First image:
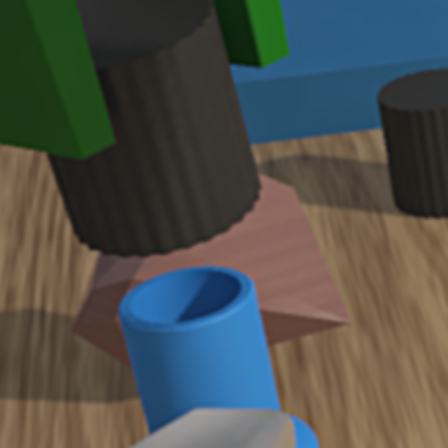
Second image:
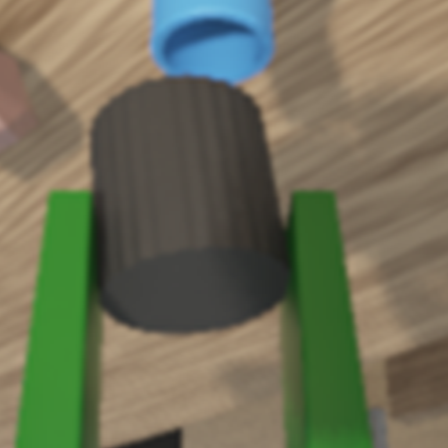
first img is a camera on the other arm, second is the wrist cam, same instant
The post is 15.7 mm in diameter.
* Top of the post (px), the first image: [185, 296]
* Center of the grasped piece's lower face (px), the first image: [167, 205]
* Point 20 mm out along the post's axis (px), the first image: [148, 136]
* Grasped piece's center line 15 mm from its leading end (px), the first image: [132, 91]
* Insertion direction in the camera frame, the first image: [0.09, 0.86, 0.50]
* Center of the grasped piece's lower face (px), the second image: [176, 130]
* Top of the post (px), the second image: [212, 51]
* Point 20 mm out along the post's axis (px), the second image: [214, 187]
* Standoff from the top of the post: 8.5 mm
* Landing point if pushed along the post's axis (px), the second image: [177, 76]
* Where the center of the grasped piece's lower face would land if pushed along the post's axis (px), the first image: [182, 270]
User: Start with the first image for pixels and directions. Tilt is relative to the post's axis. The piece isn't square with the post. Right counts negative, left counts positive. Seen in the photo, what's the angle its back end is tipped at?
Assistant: 3°
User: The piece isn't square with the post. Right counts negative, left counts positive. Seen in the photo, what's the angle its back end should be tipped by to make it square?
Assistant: -3°
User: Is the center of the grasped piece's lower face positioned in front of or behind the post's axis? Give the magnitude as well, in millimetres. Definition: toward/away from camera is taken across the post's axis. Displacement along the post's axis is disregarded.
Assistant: 7.0 mm behind
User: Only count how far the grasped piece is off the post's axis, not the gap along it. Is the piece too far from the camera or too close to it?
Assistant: Too far from the camera, by 7.0 mm.
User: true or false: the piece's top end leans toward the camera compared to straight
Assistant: true
